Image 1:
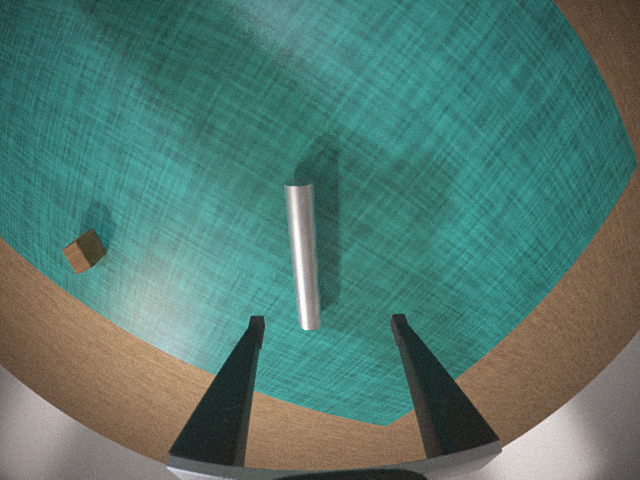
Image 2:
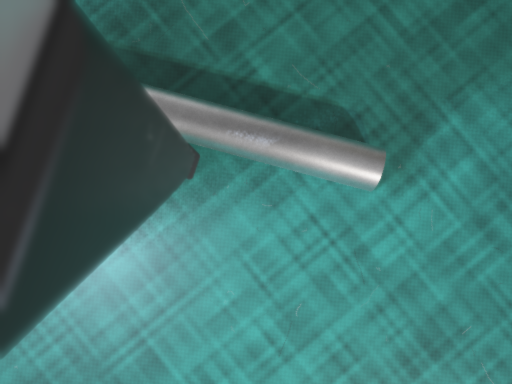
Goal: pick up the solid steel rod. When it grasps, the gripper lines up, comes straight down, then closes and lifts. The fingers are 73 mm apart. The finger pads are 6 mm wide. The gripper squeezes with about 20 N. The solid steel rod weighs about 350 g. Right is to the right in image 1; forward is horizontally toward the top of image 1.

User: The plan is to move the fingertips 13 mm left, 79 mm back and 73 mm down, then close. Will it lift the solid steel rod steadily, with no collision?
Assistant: No

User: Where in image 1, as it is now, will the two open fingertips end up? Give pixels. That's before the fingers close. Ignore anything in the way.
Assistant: (269, 328) and (347, 328)

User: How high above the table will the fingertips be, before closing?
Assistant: 11 mm

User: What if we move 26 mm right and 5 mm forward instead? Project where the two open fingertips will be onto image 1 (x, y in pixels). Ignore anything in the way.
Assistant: (310, 315) and (433, 310)

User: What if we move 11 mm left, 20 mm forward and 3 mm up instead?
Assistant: (239, 298) and (377, 298)
